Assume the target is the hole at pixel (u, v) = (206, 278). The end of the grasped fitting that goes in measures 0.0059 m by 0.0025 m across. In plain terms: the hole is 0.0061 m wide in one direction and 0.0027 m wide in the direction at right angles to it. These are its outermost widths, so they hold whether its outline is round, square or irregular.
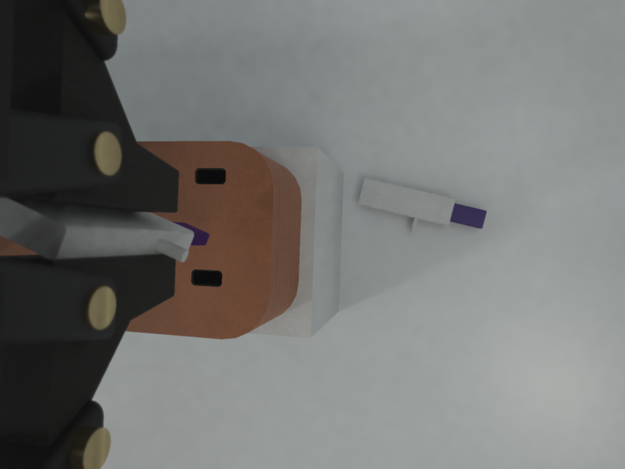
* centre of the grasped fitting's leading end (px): x=194, y=233
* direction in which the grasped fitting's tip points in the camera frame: [0.20, 0.01, 0.98]
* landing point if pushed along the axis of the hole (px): x=213, y=234
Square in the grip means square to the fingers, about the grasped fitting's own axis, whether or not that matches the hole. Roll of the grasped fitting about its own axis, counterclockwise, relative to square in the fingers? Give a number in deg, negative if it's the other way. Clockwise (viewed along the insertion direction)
-20.5
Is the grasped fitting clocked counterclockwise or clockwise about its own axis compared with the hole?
clockwise
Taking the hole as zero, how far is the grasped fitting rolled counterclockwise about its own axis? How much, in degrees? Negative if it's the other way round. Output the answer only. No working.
-20.5
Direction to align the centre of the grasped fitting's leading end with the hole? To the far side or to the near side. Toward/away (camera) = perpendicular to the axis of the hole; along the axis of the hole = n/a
far side
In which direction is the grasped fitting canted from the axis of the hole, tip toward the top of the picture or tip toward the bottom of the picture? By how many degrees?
0.0 degrees
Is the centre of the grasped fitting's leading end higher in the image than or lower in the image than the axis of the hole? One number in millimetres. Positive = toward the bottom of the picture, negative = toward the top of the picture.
-8.8
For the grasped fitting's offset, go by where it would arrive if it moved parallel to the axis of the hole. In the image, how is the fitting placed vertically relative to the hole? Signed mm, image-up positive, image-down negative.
+8.8 mm
